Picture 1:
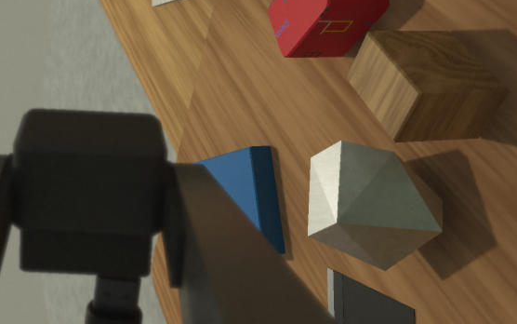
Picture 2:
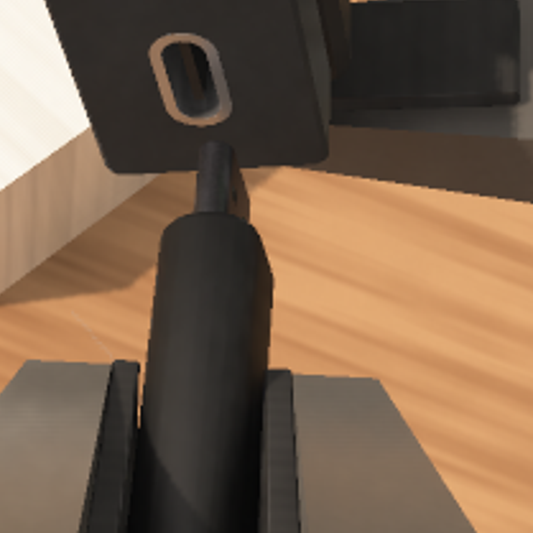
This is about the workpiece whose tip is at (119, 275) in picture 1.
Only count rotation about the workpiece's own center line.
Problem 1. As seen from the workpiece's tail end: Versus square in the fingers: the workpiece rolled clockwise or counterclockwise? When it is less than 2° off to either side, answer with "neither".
Counterclockwise

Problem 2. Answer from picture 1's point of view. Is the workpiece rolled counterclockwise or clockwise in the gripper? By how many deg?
14° clockwise

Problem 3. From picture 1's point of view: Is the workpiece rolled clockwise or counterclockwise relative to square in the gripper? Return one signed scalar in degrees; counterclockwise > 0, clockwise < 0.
-14
